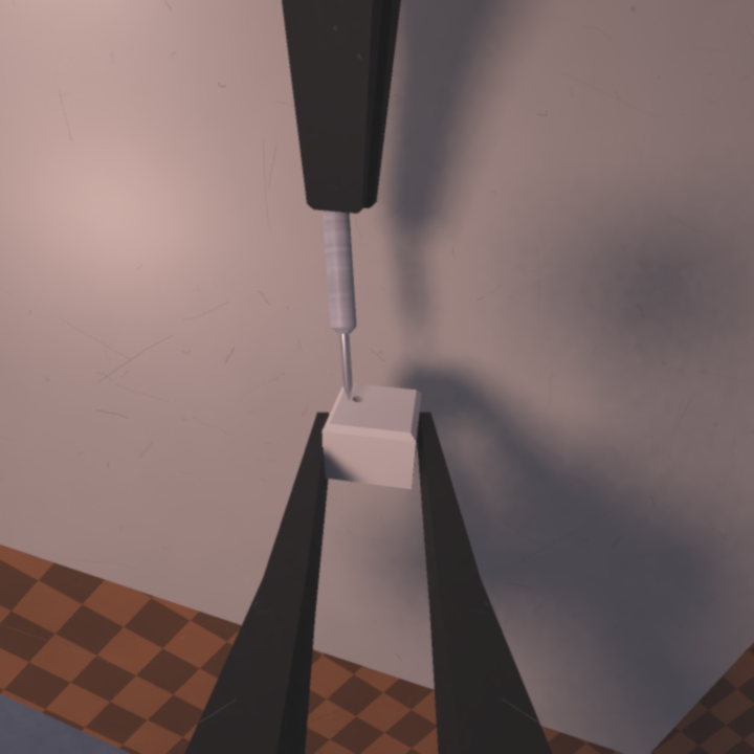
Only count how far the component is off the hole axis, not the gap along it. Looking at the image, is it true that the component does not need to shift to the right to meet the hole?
No
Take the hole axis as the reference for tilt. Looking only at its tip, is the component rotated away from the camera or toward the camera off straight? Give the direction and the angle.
Toward the camera, 20.8°
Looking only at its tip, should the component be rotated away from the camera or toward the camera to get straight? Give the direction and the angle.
Away from the camera, 20.8°
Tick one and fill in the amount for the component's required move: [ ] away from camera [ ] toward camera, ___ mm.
Away from camera, 1.0 mm
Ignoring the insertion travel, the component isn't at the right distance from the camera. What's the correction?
Move it farther from the camera.
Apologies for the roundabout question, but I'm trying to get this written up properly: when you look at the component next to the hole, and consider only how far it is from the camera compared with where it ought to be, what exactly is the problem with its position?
It's too close to the camera
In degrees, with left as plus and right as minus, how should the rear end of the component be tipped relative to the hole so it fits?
-4.2°
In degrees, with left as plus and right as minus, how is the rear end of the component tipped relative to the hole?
+4.2°
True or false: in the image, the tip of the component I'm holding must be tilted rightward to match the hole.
False
